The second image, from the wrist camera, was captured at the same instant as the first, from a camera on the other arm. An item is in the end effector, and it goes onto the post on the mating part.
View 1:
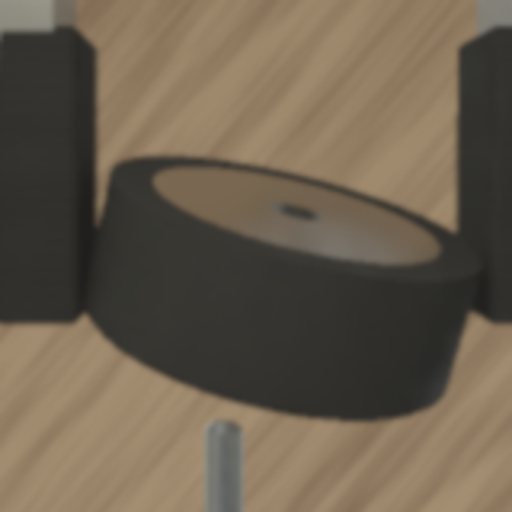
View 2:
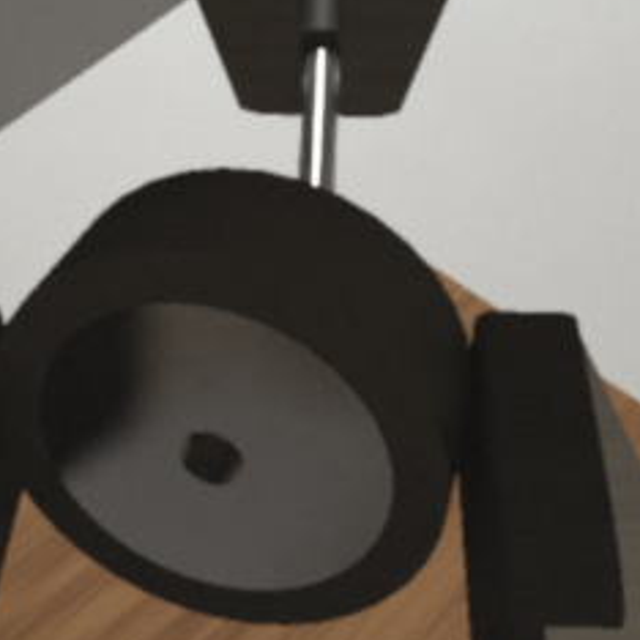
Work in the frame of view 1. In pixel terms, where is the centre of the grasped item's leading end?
[263, 342]

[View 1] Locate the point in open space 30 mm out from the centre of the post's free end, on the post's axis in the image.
[224, 103]

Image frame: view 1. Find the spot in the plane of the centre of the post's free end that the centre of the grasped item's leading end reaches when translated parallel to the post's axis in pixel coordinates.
[263, 415]

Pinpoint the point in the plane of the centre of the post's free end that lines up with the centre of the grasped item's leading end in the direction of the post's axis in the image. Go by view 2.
[269, 294]

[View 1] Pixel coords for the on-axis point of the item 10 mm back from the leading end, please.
[288, 245]

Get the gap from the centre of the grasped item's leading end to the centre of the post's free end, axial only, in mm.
7.1 mm

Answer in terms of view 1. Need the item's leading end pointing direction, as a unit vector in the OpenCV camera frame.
[-0.23, 0.94, 0.24]

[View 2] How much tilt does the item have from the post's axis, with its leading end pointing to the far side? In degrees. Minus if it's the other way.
+11

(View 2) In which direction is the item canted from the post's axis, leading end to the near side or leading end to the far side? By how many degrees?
Far side, 11 deg

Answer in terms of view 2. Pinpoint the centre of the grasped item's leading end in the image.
[263, 354]

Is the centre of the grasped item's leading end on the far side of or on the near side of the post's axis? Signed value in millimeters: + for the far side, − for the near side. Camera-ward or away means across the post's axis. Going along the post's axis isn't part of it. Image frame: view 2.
+3.1

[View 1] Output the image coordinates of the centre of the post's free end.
[224, 420]

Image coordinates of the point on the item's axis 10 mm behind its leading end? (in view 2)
[225, 429]

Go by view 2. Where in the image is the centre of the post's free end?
[312, 272]

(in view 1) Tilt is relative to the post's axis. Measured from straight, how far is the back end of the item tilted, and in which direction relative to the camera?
12°, toward the camera
